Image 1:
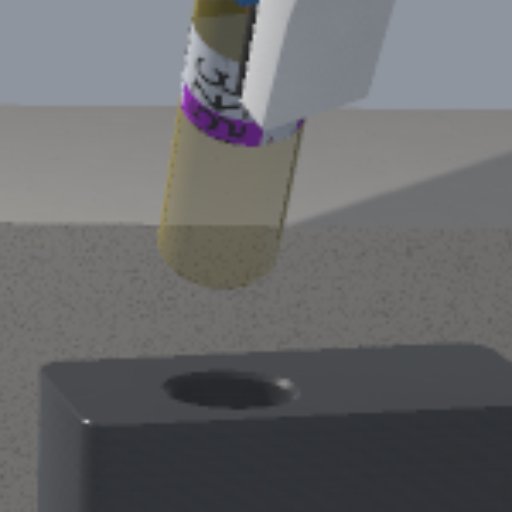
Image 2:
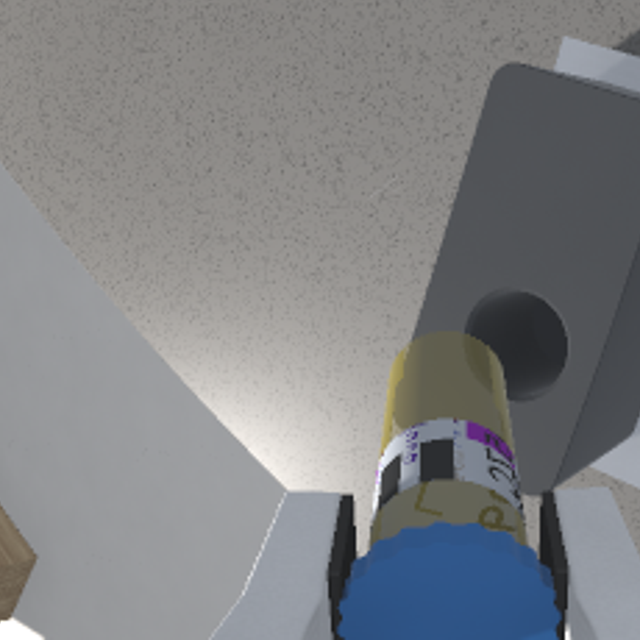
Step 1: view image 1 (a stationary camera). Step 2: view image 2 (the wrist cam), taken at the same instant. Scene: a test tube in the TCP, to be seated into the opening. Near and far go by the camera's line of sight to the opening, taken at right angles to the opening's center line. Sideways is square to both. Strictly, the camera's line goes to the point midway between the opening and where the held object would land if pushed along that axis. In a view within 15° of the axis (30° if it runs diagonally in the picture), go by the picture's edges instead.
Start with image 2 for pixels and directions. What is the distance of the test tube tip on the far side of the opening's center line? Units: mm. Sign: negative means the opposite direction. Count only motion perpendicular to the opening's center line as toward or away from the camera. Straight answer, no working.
3

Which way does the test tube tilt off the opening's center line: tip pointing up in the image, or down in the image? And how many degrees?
Up, 24 degrees

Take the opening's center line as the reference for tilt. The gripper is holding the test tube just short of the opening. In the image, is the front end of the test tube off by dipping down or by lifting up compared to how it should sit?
up

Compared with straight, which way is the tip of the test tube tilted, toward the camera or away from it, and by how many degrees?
Away from the camera, 24°

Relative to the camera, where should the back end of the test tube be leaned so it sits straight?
Away from the camera

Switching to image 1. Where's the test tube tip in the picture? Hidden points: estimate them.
[217, 247]

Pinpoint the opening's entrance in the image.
[230, 389]

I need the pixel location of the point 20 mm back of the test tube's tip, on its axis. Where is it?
[229, 182]

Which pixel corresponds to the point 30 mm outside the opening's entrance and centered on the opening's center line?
[235, 255]

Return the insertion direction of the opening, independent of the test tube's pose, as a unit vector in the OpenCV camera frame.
[0.00, 0.96, 0.28]

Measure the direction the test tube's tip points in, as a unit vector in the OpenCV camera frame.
[-0.02, 0.64, 0.77]

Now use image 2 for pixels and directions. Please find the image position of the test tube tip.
[446, 380]

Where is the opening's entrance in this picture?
[515, 344]

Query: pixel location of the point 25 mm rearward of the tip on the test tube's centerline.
[447, 432]

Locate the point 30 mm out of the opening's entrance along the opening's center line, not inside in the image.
[456, 364]

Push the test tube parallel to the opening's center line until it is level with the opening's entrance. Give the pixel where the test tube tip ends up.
[510, 358]

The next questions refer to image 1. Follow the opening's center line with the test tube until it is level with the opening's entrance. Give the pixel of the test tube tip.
[212, 390]
